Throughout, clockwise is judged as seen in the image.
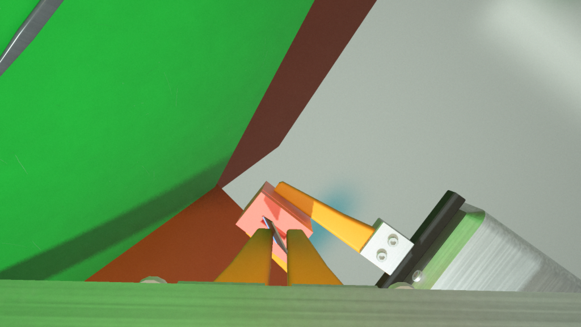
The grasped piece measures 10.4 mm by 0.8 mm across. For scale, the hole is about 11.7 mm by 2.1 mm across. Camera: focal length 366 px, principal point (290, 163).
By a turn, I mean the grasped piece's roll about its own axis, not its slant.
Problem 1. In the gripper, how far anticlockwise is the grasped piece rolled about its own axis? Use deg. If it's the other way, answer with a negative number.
29
